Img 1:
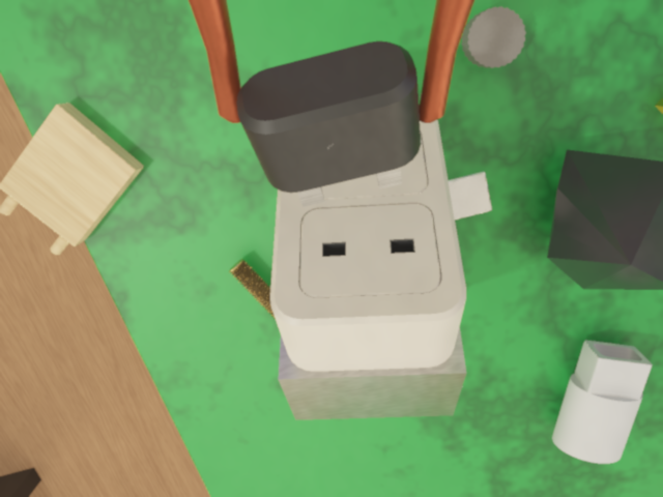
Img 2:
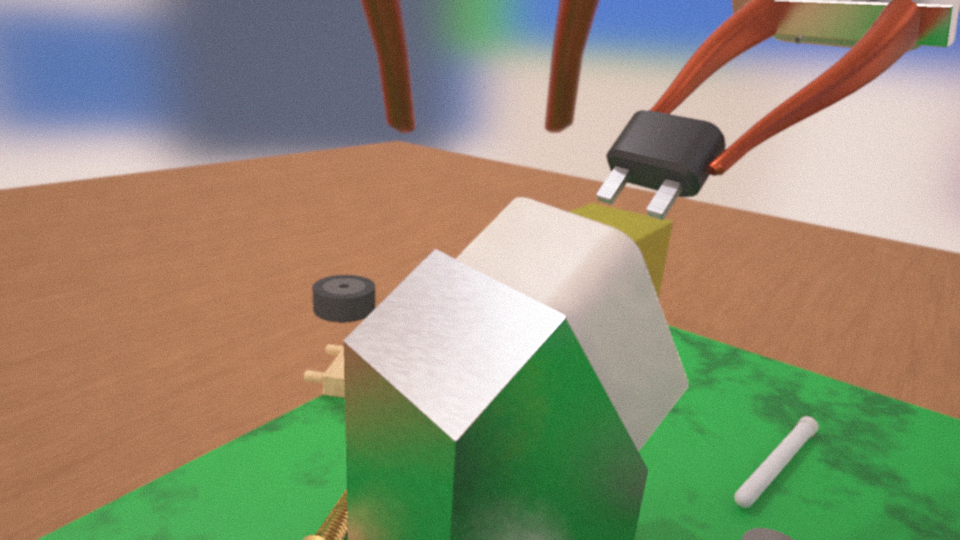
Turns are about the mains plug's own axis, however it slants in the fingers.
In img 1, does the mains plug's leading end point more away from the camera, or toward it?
away

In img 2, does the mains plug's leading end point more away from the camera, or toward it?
toward

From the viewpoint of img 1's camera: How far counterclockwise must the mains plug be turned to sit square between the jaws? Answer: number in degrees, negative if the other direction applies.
-9

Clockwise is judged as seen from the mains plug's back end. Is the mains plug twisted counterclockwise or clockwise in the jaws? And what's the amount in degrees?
counterclockwise, 9 degrees

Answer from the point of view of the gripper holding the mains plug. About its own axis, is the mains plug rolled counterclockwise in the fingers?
yes
